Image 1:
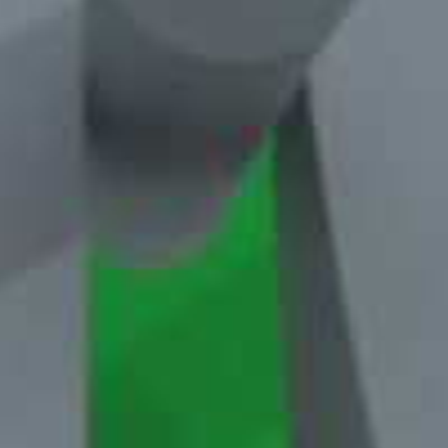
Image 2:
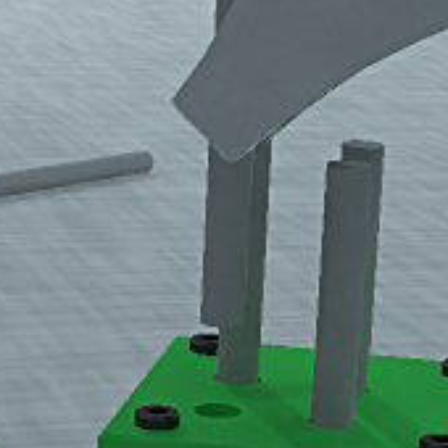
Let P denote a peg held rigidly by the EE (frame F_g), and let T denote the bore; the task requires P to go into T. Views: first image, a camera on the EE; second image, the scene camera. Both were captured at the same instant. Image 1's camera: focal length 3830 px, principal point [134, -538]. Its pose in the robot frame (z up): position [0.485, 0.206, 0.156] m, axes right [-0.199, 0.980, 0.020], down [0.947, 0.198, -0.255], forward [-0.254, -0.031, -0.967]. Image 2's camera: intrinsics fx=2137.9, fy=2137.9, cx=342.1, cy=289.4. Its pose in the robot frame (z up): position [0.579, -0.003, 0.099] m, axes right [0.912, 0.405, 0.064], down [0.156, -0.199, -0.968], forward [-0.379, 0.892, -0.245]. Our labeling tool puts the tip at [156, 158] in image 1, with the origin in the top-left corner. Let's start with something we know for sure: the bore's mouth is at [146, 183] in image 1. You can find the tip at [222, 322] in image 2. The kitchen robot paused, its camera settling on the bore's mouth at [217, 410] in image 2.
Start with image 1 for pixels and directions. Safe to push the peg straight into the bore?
Yes. It's lined up and straight, so slide it straight in.
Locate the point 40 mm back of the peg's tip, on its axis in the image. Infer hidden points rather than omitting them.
[205, 9]
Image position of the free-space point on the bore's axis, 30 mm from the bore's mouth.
[173, 100]
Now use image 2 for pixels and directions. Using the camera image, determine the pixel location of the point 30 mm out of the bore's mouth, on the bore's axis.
[231, 153]
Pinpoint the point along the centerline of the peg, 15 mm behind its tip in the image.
[229, 193]
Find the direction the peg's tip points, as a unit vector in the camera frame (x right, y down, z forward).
[-0.06, 0.97, 0.24]
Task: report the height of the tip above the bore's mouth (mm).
11 mm
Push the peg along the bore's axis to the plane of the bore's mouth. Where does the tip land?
[217, 410]
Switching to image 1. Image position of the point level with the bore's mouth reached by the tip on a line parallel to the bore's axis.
[148, 183]
